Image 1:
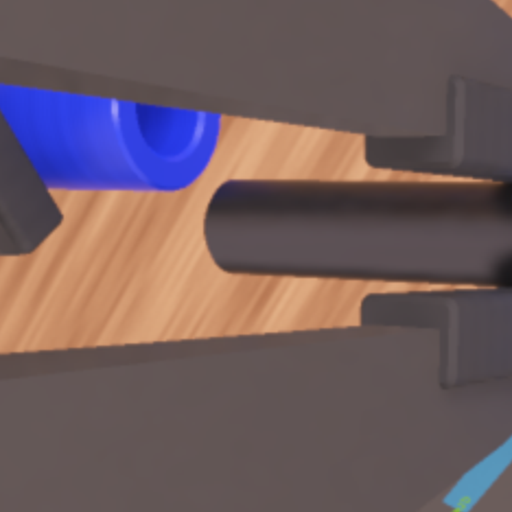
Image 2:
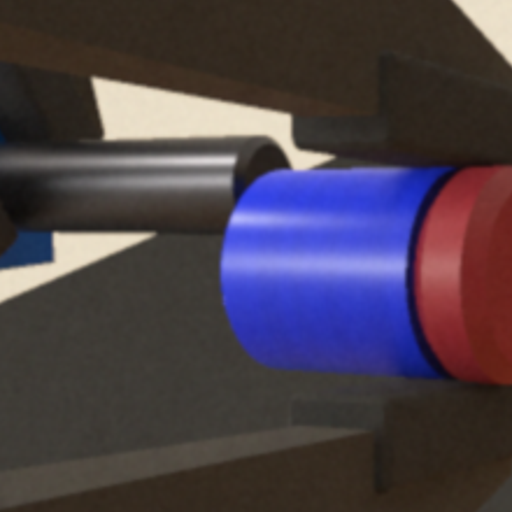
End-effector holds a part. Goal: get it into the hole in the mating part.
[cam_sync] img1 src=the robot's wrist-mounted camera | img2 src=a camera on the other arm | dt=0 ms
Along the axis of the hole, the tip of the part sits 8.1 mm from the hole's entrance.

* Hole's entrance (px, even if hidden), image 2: (281,270)
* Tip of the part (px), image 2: (270,185)
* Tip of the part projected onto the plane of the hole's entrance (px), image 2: (341,184)
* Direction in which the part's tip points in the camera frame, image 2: [0.86, 0.05, -0.50]
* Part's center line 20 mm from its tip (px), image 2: (111,186)
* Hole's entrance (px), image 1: (171,108)
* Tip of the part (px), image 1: (227,226)
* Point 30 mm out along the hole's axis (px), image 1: (426,103)
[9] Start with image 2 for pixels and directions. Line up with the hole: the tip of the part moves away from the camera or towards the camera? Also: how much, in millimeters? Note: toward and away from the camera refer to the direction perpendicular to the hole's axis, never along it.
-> 9.3 mm towards
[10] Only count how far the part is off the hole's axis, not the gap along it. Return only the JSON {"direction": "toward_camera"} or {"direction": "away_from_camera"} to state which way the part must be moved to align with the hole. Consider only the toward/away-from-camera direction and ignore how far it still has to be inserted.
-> {"direction": "toward_camera"}
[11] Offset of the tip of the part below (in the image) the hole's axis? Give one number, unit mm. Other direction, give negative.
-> -7.6
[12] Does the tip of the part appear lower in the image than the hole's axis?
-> No
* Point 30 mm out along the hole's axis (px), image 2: (30,263)
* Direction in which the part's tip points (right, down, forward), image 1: [-0.89, -0.05, 0.45]
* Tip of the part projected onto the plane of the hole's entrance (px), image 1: (164,224)
